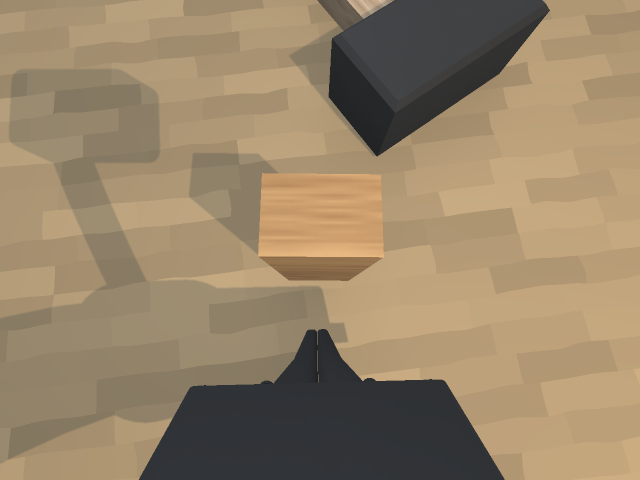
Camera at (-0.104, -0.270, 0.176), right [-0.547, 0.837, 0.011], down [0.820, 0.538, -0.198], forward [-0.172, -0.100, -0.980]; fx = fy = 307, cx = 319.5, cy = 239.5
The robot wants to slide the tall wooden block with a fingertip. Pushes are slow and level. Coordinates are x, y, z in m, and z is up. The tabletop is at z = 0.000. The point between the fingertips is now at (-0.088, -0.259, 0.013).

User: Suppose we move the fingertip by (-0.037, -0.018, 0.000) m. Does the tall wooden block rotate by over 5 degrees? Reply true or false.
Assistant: true
